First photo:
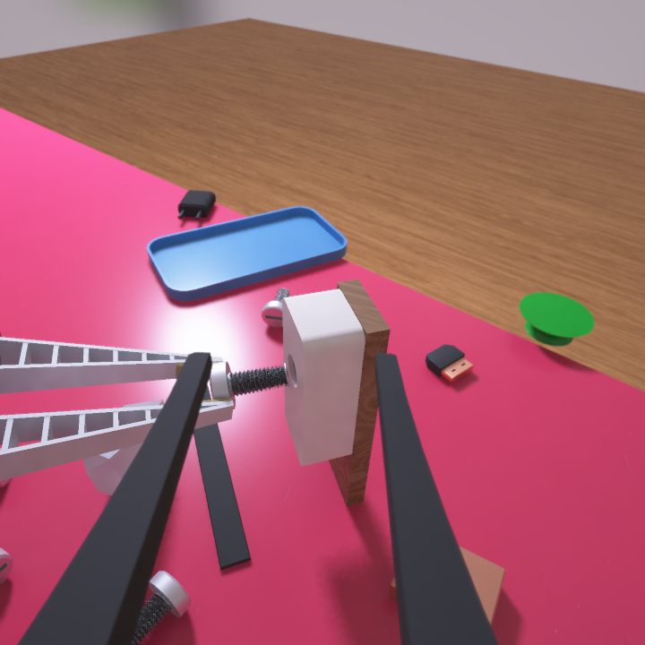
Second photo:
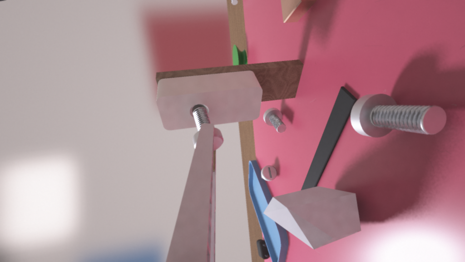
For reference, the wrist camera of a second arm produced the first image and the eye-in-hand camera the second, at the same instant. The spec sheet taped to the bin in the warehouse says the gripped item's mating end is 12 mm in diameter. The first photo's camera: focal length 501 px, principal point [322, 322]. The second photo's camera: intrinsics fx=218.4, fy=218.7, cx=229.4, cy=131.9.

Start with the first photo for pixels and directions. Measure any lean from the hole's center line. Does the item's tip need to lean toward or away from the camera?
It needs to lean away from the camera.
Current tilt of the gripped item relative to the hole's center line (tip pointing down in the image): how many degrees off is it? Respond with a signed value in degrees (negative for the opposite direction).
+1
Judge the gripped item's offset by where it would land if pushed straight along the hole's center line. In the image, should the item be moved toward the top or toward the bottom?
Top
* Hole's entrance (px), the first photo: [292, 370]
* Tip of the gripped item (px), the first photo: [287, 374]
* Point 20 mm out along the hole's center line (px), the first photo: [251, 378]
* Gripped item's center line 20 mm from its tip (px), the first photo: [245, 382]
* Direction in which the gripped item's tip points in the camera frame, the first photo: [0.98, -0.17, 0.07]
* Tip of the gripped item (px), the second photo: [199, 111]
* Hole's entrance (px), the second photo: [199, 111]
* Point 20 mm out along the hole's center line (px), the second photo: [201, 127]
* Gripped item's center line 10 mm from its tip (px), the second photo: [202, 120]
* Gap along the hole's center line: 2.8 mm
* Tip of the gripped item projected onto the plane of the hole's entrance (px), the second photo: [199, 109]
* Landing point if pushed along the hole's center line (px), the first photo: [293, 373]
